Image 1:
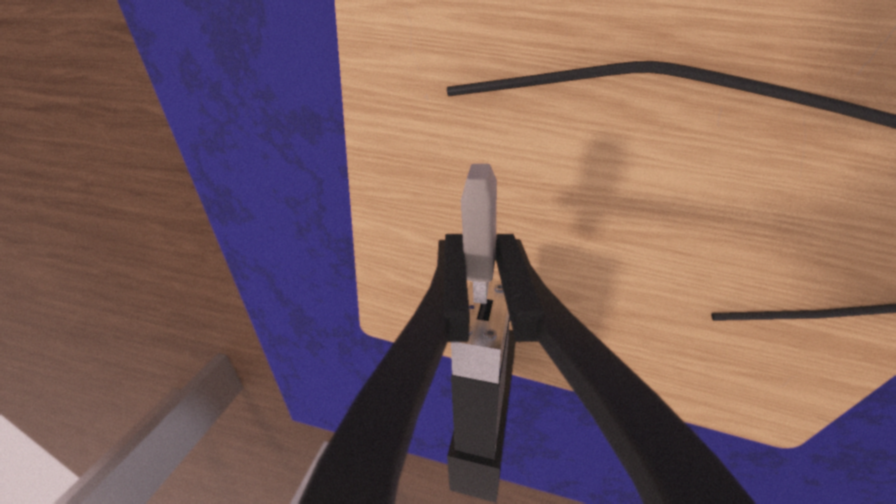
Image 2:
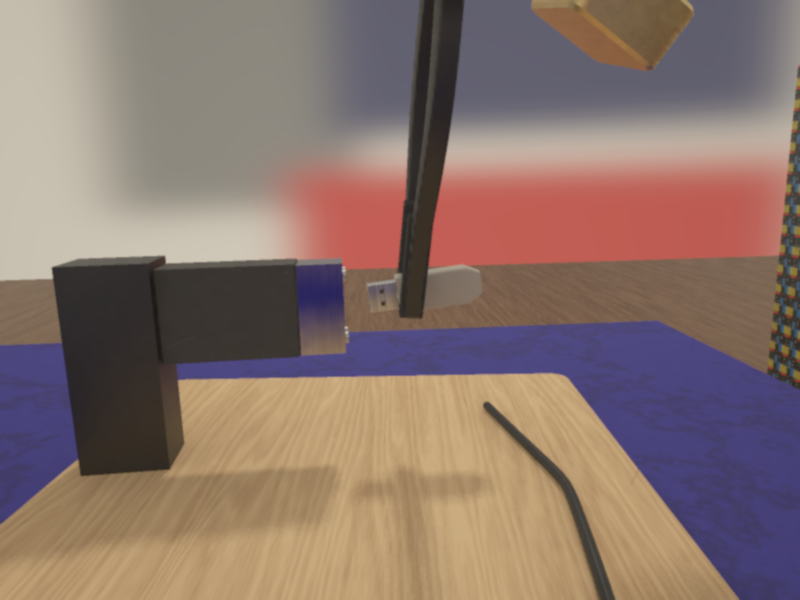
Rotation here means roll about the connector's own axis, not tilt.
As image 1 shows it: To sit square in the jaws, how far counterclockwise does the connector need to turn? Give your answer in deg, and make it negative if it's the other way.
11
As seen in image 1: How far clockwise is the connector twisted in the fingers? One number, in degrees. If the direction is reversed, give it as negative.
11
